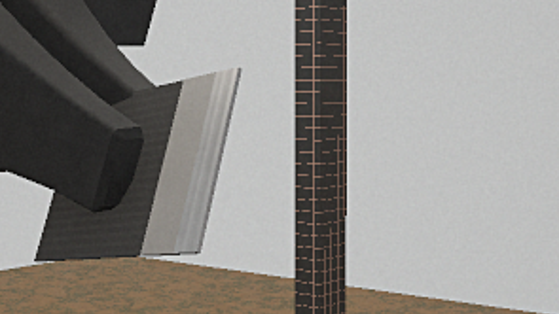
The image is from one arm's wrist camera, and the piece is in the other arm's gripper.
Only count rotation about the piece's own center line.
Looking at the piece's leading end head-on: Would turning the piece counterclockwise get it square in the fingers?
yes
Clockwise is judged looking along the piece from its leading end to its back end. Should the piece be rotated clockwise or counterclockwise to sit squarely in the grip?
counterclockwise
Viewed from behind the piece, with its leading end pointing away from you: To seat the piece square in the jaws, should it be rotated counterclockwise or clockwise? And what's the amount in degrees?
clockwise, 29°
